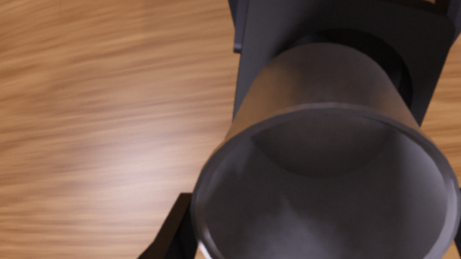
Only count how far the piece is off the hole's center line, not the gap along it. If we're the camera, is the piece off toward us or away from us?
toward us
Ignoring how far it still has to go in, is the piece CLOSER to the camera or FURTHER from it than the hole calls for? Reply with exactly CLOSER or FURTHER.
CLOSER
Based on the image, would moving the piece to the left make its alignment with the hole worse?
Yes
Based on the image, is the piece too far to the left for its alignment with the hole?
Yes
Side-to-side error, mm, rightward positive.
-6.0 mm
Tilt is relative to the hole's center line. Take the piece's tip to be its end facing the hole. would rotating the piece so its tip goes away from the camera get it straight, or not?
no
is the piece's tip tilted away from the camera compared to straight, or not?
yes
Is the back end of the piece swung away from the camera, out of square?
No
